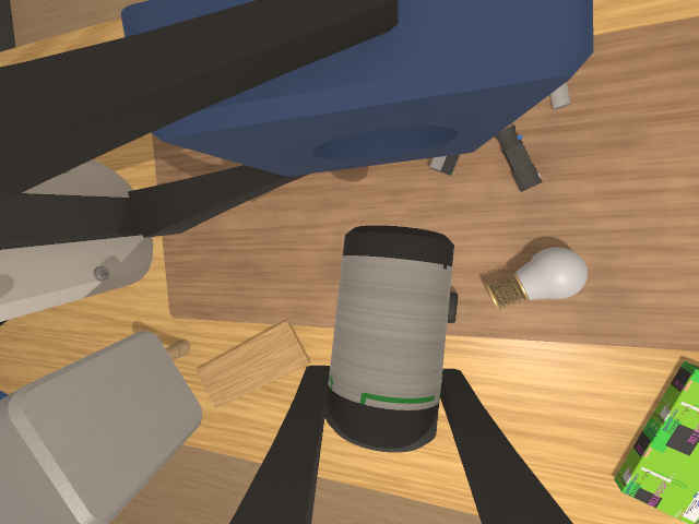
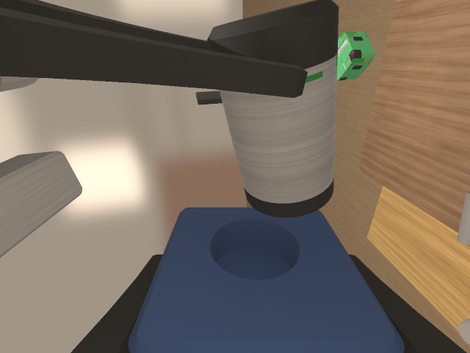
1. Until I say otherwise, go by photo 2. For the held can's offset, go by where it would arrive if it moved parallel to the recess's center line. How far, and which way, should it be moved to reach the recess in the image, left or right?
10.5 mm left
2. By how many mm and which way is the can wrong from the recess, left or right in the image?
10.5 mm right
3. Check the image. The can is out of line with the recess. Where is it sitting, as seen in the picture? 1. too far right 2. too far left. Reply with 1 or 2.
1
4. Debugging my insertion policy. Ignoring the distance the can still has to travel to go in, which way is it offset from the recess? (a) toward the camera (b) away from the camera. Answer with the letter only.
b
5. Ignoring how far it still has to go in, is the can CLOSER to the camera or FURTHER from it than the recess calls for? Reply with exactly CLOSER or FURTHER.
FURTHER
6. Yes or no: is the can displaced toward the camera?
No
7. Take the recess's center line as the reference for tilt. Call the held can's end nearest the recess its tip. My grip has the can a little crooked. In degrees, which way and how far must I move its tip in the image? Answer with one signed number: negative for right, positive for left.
10.3°
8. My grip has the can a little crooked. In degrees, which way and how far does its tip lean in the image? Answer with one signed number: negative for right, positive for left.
-10.3°
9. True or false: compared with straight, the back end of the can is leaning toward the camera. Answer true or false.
true
